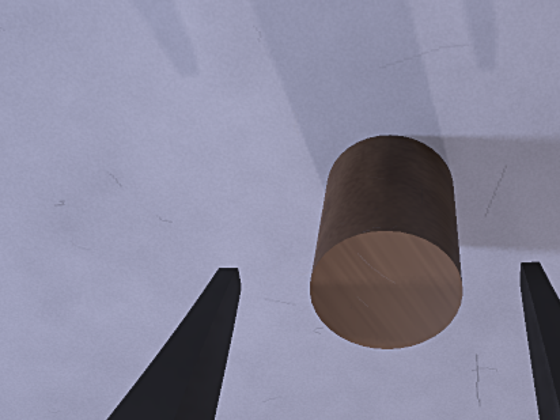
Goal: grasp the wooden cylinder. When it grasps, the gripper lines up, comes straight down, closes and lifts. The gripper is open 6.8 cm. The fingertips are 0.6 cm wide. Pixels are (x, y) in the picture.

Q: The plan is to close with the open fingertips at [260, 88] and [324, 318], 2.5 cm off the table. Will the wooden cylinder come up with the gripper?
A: No
